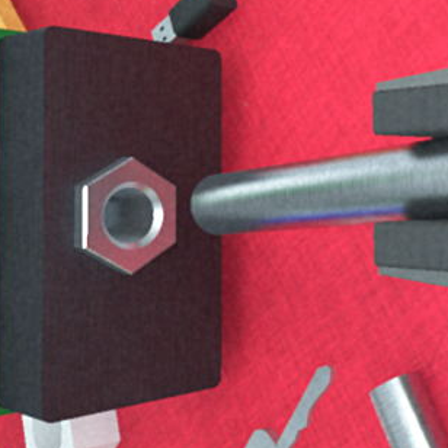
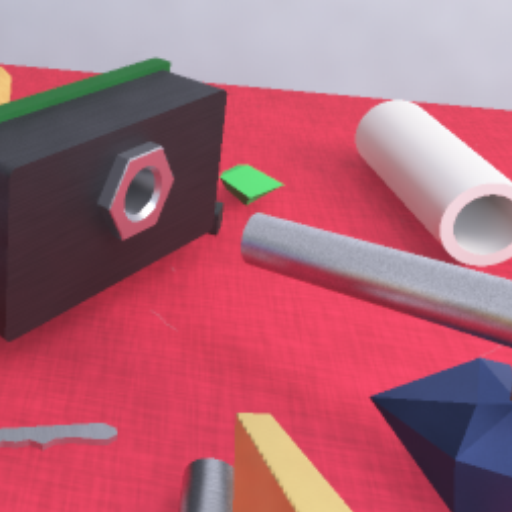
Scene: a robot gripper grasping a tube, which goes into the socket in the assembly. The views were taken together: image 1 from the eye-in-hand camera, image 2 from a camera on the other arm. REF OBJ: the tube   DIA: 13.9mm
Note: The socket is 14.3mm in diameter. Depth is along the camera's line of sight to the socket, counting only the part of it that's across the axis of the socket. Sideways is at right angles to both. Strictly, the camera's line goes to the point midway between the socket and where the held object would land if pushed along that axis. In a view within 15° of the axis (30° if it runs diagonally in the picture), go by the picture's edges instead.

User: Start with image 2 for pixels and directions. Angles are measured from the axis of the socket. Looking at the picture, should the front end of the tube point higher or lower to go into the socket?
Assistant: higher

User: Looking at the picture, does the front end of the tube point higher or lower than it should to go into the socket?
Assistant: lower

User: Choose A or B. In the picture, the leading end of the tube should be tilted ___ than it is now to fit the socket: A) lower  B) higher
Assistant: B

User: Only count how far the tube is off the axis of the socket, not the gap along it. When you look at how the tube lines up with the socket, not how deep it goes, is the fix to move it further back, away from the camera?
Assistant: No

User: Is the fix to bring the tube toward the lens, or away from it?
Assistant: Toward the lens, 2.6 mm.

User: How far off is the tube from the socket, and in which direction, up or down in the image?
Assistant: 1.6 mm up

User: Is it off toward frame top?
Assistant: Yes

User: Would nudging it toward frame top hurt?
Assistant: Yes
